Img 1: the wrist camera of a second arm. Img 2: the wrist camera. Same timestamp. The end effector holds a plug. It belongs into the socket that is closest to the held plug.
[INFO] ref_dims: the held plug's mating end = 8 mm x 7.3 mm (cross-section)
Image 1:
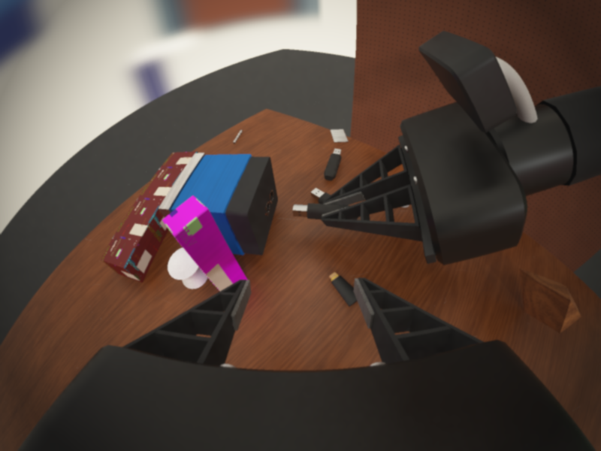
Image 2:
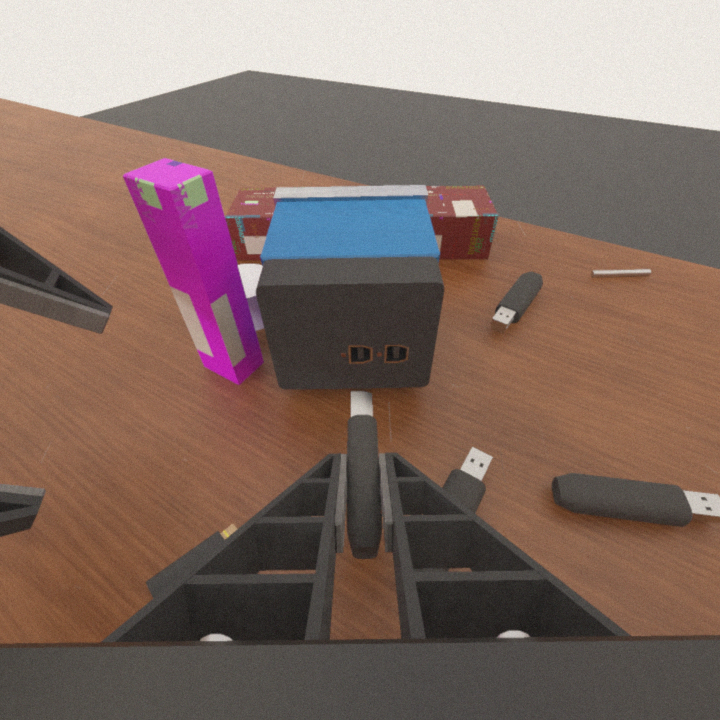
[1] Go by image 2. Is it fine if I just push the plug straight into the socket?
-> Yes. It's lined up and straight, so slide it straight in.
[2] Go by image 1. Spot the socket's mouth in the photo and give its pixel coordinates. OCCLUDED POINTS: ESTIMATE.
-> (267, 208)
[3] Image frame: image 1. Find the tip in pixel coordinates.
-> (293, 209)
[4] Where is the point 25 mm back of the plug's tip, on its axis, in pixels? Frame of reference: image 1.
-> (323, 212)
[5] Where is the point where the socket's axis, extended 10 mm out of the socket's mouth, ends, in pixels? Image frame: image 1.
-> (279, 208)
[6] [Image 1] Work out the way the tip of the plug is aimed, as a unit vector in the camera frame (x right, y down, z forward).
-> [-0.99, -0.08, 0.13]
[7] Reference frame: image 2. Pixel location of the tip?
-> (361, 397)
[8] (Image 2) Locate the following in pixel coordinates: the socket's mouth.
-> (360, 354)
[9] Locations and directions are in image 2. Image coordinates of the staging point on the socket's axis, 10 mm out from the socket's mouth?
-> (360, 372)
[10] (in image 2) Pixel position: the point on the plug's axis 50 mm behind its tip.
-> (364, 540)
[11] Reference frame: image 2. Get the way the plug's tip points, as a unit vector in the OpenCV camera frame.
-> [-0.01, -0.72, 0.70]
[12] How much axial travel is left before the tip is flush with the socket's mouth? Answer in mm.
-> 22.2 mm
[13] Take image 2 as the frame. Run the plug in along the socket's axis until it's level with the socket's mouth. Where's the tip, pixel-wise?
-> (360, 354)
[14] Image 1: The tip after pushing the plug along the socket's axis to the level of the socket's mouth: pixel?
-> (267, 207)
